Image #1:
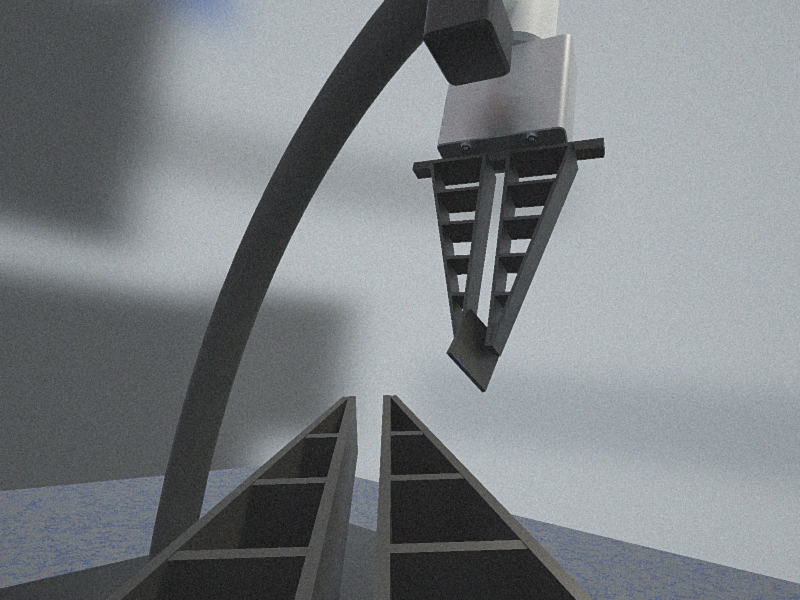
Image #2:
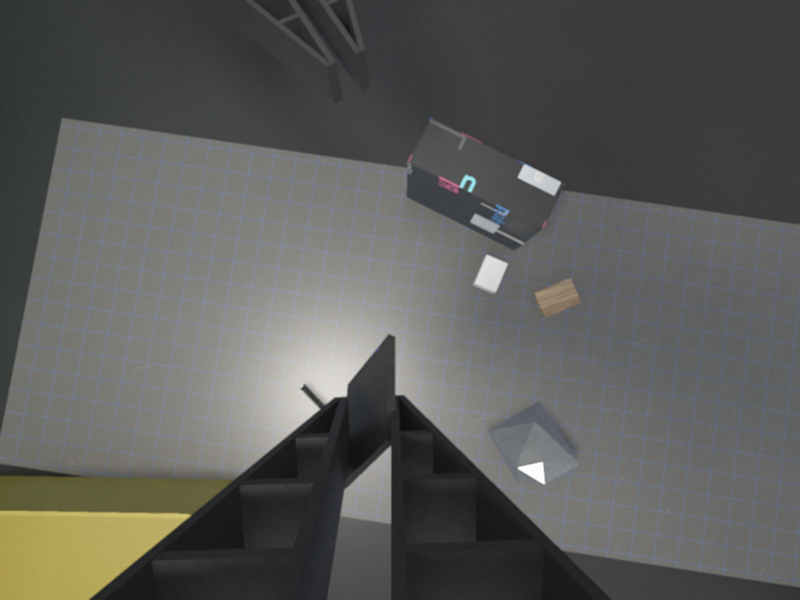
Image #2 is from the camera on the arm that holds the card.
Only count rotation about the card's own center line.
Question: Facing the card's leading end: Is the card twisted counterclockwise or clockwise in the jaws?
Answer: counterclockwise
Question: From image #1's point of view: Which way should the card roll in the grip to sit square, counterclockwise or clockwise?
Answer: clockwise
